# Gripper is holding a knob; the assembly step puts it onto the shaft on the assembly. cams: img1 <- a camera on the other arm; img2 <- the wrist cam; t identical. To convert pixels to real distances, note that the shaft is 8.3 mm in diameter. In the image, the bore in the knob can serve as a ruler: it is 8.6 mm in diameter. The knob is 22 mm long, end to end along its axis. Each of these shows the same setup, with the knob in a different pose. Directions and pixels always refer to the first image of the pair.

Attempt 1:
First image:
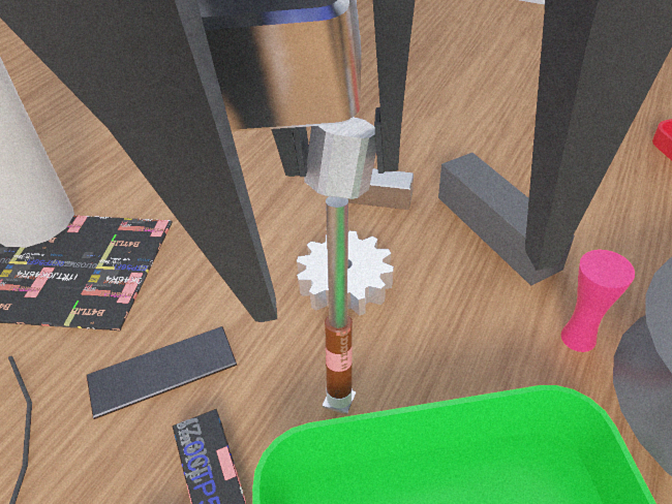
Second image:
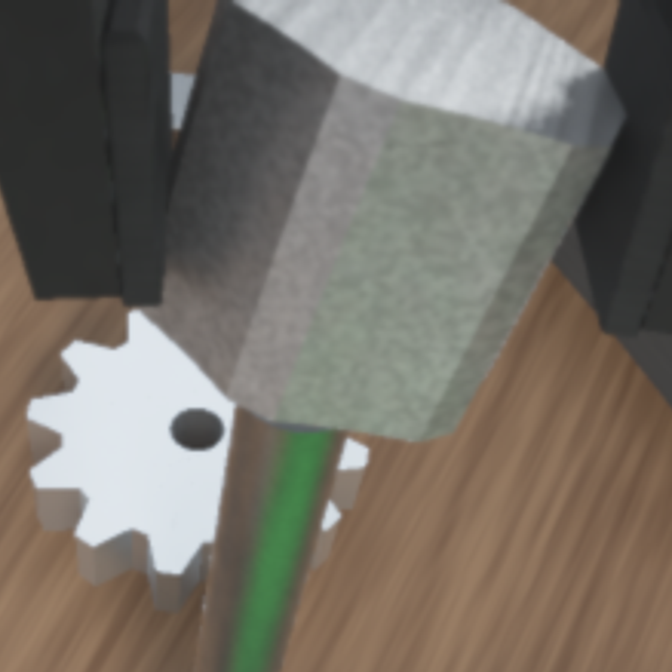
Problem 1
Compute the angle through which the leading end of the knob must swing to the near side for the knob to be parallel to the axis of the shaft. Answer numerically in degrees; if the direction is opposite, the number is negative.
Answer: -9
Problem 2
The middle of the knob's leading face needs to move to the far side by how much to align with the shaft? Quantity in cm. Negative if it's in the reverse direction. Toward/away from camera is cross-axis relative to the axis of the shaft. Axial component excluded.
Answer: 0.16

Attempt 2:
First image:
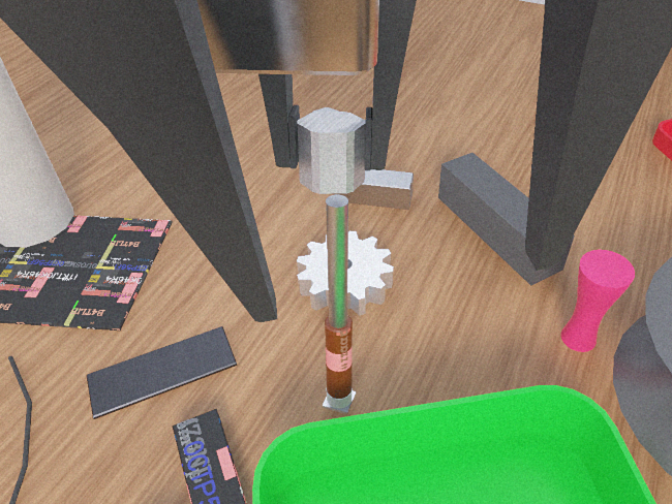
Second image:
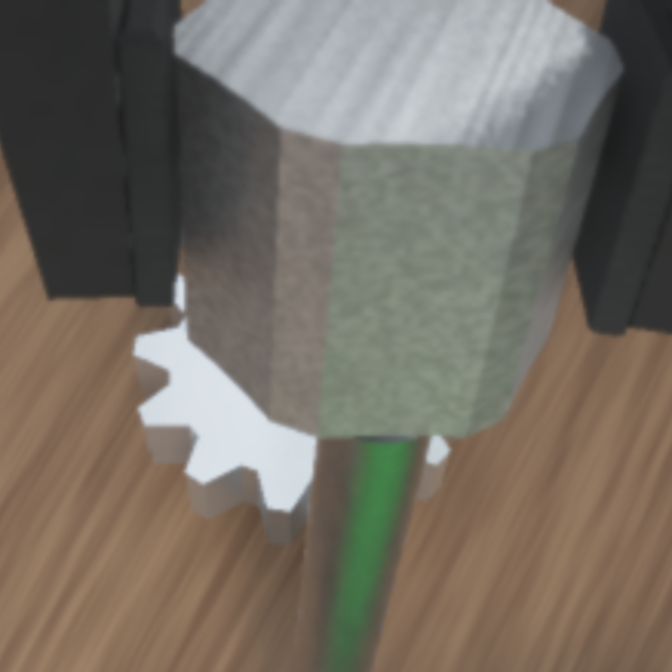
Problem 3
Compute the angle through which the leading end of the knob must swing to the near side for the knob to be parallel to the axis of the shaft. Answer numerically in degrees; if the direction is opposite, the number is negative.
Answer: -7
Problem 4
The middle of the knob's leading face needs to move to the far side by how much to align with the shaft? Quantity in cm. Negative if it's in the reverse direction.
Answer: 0.00
